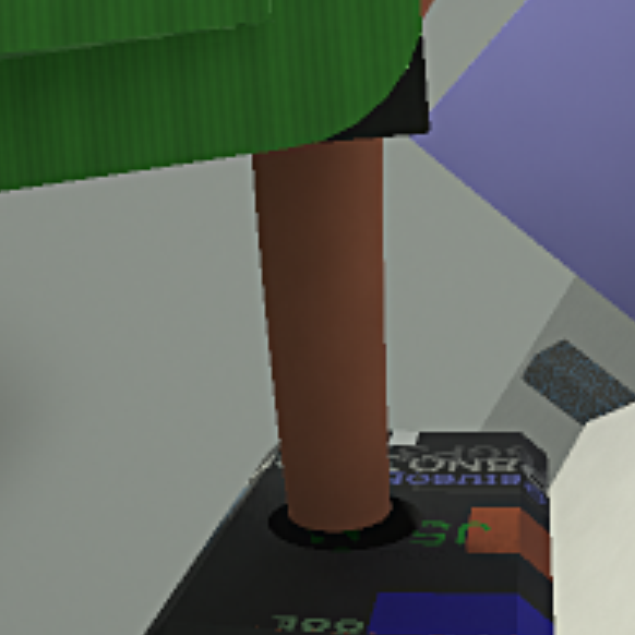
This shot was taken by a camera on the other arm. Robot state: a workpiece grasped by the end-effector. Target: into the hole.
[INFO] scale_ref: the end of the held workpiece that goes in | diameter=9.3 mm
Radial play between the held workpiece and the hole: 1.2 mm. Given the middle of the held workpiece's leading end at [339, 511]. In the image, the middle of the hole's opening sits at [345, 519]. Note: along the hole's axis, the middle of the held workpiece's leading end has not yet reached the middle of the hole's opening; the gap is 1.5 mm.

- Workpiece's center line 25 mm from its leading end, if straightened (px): [326, 166]
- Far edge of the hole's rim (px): [343, 491]
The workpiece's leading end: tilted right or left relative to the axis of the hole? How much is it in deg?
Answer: Right, 1.4°
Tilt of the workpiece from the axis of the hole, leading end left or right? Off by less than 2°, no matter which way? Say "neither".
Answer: neither
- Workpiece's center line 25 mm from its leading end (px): [317, 167]
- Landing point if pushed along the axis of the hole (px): [340, 529]
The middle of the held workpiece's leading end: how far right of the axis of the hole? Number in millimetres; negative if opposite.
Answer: -0.4
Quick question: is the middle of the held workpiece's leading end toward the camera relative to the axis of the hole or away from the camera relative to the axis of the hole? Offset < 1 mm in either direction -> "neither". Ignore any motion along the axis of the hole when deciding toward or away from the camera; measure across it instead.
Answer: Toward
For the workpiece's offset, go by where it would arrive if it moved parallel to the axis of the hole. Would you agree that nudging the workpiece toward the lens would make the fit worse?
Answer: Yes
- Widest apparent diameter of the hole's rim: 155 px
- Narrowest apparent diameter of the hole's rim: 59 px
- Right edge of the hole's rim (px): [422, 515]
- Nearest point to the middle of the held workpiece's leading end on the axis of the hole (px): [344, 501]
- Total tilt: 1.4°
